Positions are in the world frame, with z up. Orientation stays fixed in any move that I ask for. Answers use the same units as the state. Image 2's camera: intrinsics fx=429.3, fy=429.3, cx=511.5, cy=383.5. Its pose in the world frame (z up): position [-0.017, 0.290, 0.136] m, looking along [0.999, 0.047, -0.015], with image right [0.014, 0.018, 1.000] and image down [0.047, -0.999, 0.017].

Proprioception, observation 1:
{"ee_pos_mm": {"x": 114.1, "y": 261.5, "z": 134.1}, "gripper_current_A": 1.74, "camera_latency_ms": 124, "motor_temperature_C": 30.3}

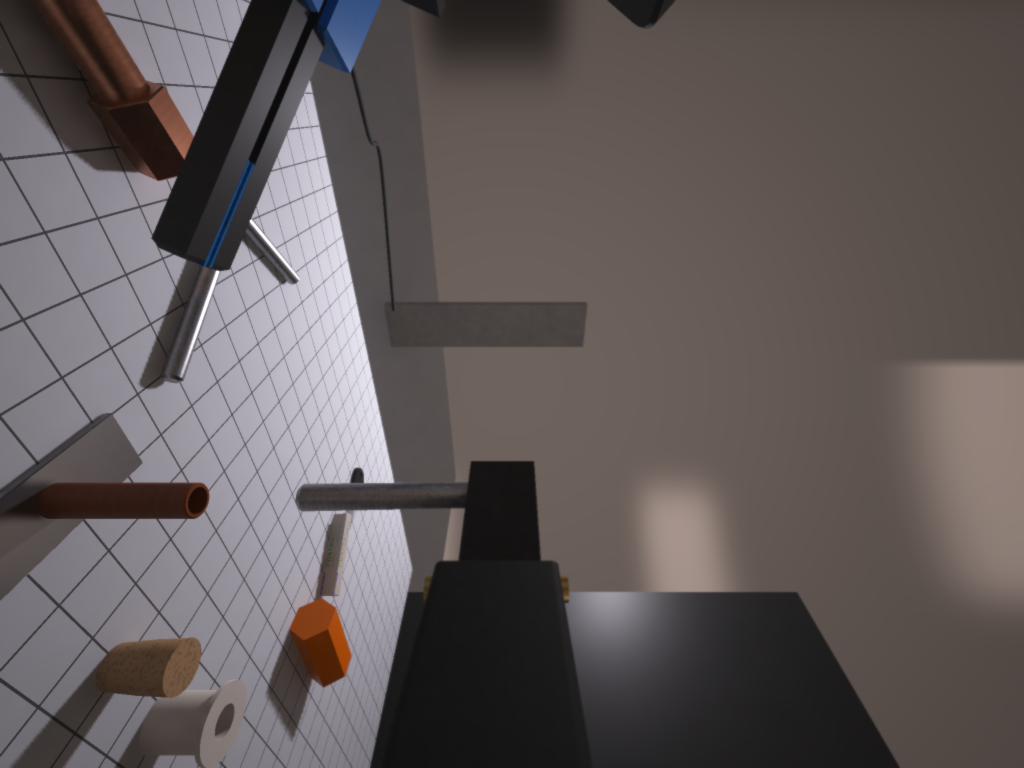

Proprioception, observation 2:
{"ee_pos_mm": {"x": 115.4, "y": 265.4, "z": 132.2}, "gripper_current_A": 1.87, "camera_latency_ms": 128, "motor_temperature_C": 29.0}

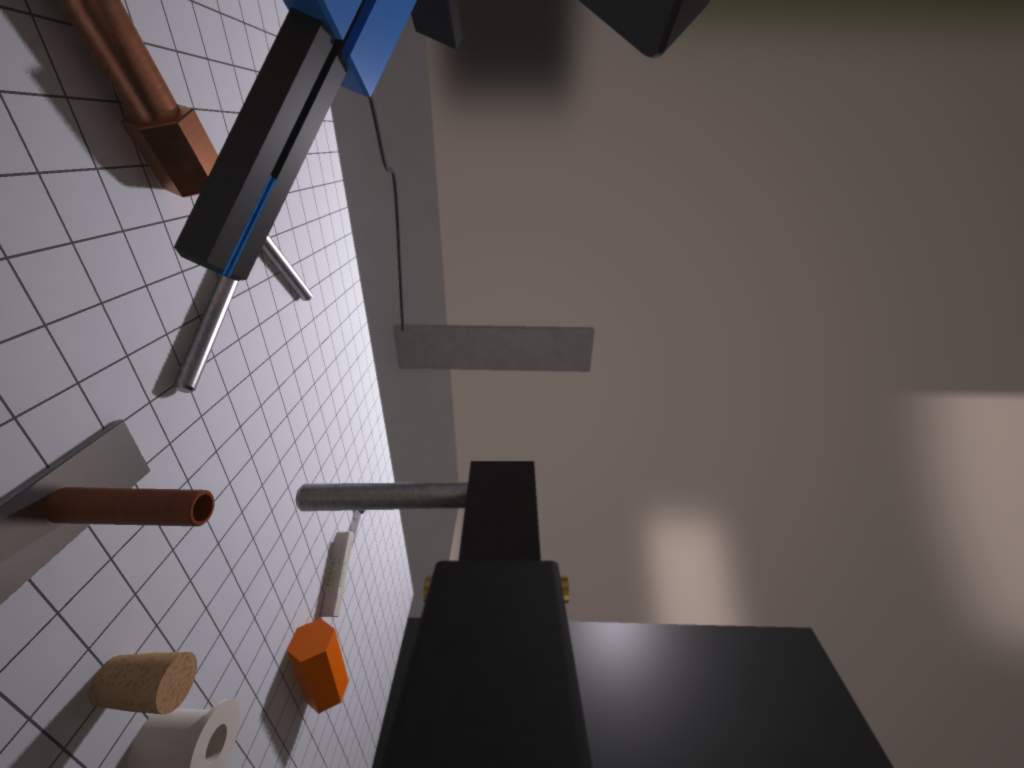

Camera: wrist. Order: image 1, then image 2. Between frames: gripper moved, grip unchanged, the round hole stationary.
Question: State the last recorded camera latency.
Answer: 128 ms

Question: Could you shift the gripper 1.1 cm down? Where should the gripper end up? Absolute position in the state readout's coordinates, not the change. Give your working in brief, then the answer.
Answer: Now at {"x": 115.4, "y": 265.4, "z": 132.2}
Move by {"x": 0.0, "y": 0.0, "z": -11.0}
x: 115.4 + 0.0 = 115.4
y: 265.4 + 0.0 = 265.4
z: 132.2 - 11.0 = 121.2
Answer: {"x": 115.4, "y": 265.4, "z": 121.2}

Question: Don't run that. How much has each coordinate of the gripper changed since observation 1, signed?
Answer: {"x": 1.3, "y": 3.9, "z": -1.9}
